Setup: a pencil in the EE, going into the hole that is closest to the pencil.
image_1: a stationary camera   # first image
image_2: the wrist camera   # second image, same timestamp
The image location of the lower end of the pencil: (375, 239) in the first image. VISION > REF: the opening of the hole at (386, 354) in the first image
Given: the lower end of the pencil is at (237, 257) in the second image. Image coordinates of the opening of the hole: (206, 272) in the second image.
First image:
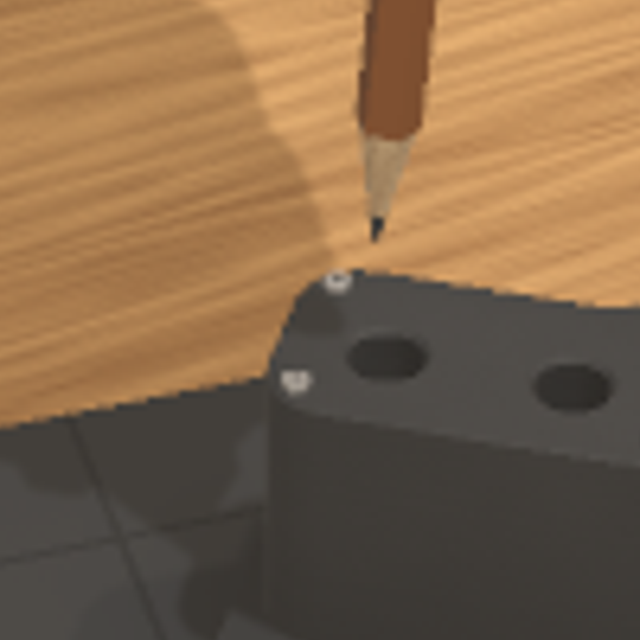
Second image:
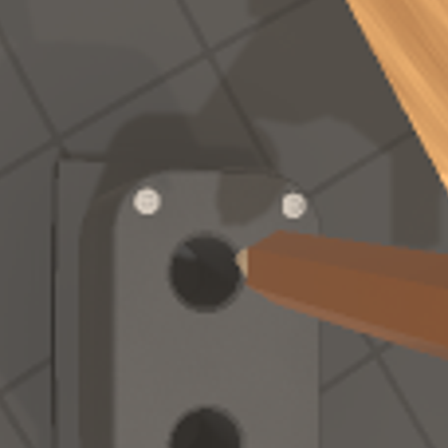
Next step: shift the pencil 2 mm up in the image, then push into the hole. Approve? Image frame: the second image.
Not yet. That move goes the wrong way. Swing the pencil's tail end 4° up in the image, pivoting on its leading end. Shift the pencil 2 mm down in the image. Then slide it straight in.

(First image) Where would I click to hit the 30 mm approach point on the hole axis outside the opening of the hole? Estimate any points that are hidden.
(390, 189)

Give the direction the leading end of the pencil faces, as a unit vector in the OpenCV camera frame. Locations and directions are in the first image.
[-0.11, 0.84, 0.53]

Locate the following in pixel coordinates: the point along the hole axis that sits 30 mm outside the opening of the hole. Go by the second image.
(252, 271)

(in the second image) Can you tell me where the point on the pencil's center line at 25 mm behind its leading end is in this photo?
(286, 269)

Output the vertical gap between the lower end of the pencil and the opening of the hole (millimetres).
21 mm

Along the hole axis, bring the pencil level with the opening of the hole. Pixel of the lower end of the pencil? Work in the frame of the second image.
(207, 259)

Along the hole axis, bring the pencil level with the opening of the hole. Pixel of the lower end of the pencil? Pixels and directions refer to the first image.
(372, 351)

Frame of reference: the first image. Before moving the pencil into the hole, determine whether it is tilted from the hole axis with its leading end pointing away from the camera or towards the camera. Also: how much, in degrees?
0°
